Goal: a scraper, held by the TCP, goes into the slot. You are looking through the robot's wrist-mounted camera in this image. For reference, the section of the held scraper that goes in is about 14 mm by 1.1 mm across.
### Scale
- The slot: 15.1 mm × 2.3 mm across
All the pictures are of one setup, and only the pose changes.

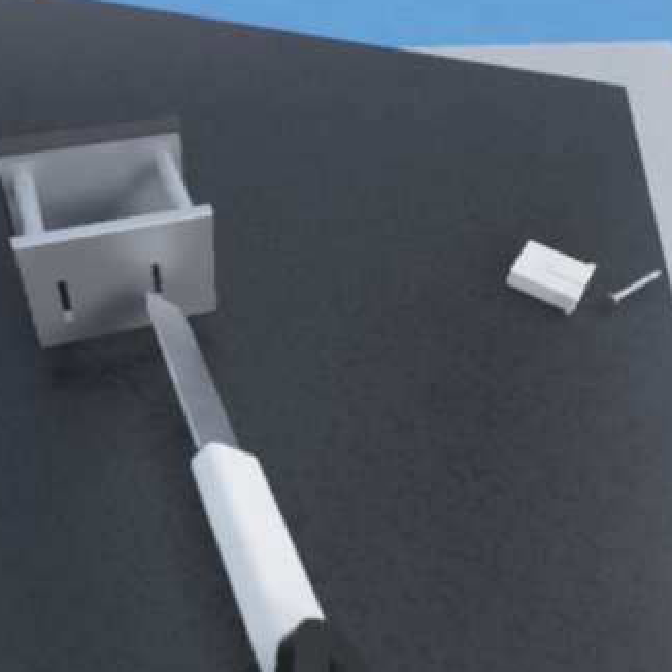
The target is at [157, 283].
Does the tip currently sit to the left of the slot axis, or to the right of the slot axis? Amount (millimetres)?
0 mm
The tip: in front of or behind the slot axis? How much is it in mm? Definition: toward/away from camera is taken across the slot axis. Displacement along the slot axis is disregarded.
0 mm

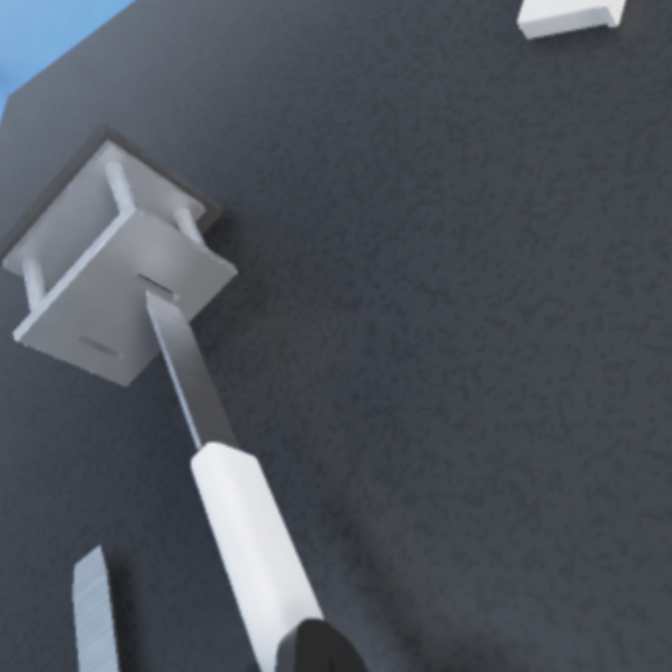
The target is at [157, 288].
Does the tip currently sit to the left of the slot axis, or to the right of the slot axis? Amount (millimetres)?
0 mm
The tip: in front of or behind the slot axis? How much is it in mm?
0 mm

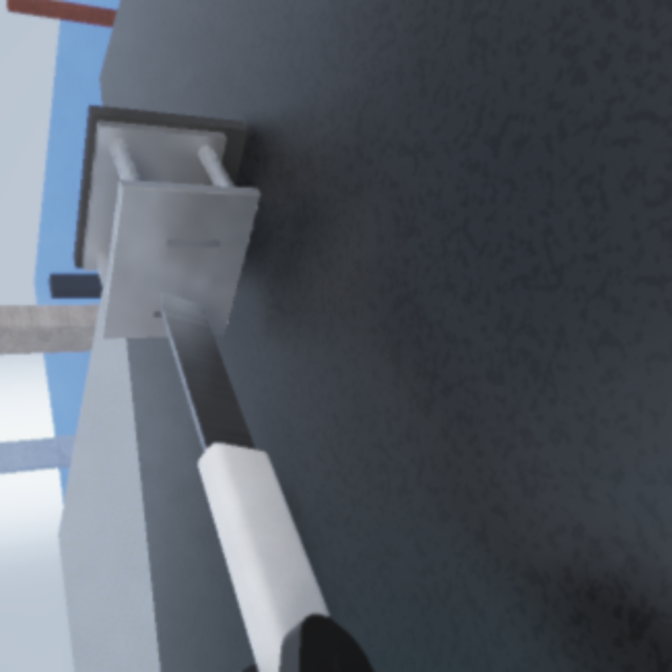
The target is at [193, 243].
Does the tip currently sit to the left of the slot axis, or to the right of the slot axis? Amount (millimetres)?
10 mm left
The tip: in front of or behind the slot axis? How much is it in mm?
9 mm behind
